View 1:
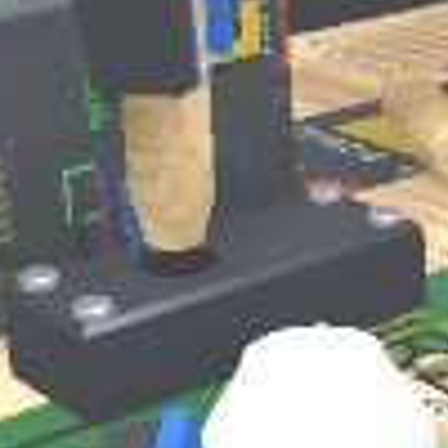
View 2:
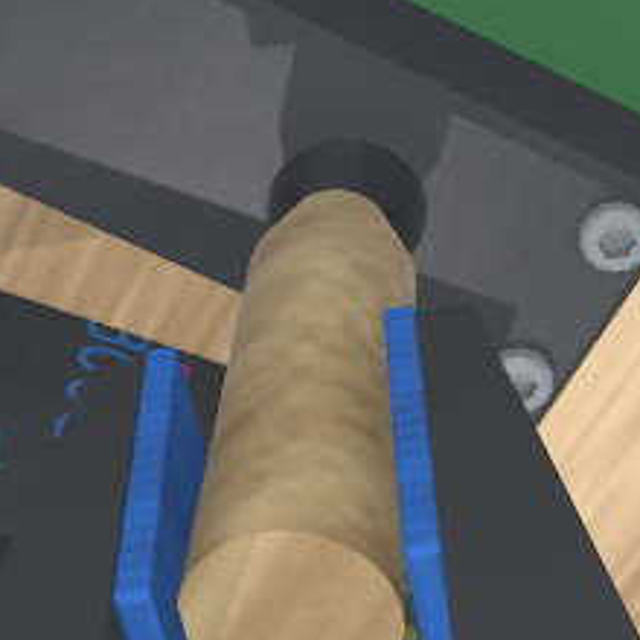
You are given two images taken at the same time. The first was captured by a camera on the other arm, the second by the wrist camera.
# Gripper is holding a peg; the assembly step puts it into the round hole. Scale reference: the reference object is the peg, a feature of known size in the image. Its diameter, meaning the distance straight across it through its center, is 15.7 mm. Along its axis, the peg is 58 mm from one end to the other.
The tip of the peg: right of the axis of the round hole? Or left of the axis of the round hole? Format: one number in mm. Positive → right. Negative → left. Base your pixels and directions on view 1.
-0.3

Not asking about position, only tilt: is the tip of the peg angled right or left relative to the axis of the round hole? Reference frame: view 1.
Left

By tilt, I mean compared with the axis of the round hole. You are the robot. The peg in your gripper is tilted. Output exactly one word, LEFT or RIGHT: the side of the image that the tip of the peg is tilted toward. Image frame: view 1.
LEFT

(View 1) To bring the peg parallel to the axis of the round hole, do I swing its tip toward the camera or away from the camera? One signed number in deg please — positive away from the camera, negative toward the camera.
0

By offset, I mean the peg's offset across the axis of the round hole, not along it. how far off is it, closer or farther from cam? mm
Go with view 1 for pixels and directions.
farther, 1.1 mm
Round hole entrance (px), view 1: [178, 261]
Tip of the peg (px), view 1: [175, 240]
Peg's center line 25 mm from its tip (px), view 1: [167, 112]
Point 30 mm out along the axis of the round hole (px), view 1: [164, 108]
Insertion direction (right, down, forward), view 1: [0.02, 0.92, 0.40]
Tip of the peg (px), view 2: [337, 237]
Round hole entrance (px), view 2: [346, 211]
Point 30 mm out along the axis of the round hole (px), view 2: [331, 379]
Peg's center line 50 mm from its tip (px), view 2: [298, 554]
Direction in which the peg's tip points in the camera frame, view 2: [0.08, -0.48, 0.88]
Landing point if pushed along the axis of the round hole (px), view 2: [339, 218]
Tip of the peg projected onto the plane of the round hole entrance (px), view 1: [176, 259]

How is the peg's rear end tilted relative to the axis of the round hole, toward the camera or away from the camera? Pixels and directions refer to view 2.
Toward

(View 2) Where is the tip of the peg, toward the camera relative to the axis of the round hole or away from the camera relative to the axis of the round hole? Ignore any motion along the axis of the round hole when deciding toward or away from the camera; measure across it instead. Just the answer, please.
Away
